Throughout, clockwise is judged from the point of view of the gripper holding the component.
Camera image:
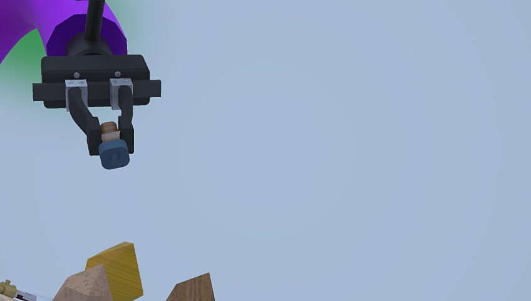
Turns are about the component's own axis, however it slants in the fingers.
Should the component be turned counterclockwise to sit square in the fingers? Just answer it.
Yes
